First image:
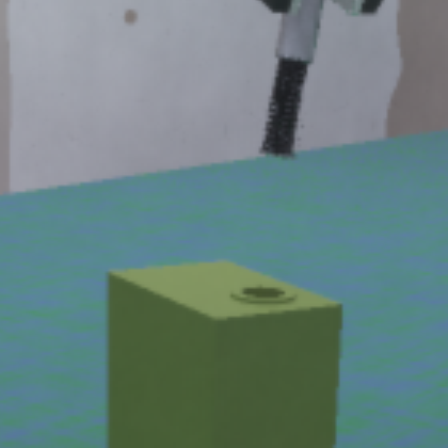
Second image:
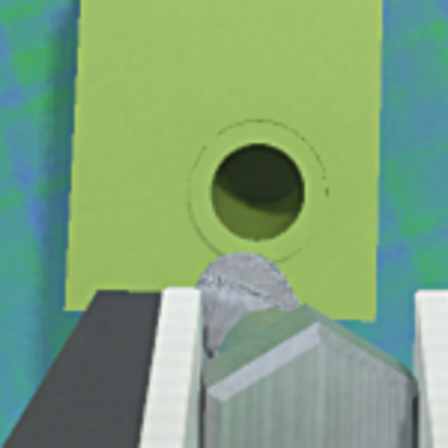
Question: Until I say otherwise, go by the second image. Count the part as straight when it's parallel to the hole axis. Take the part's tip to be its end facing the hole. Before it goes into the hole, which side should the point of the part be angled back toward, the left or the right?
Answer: It should be angled back toward the right.
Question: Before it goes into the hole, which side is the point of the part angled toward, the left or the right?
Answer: It's angled toward the left.
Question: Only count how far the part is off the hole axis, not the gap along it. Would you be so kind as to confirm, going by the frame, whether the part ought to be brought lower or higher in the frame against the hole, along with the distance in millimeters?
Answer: Higher, 4 mm
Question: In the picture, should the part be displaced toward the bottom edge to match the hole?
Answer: No
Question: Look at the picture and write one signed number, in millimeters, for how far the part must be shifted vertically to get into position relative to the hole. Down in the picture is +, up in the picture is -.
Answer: -4 mm
